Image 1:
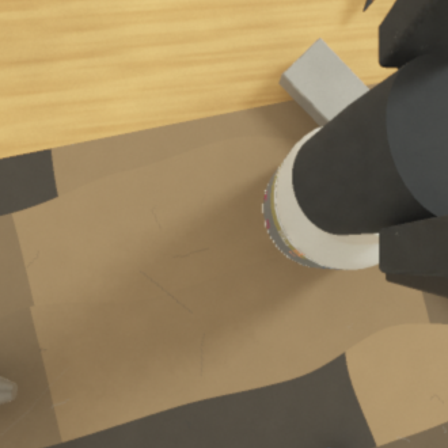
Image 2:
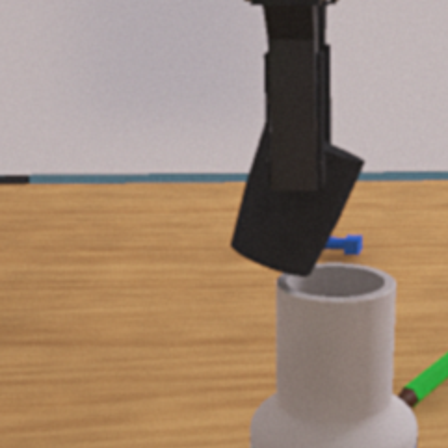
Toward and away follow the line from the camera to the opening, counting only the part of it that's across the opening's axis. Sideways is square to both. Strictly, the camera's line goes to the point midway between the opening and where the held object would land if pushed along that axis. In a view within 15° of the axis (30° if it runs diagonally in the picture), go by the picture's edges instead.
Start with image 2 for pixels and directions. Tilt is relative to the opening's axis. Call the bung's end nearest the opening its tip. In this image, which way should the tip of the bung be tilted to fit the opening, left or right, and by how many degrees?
Right, 20.6 degrees
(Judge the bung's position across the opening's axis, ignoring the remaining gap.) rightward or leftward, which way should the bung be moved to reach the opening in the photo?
rightward
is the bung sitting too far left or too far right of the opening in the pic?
too far left
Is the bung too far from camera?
No
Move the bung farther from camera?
Yes
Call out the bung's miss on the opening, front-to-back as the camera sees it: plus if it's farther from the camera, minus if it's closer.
-3.2 mm
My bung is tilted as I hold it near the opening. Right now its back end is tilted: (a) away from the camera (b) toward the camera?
a
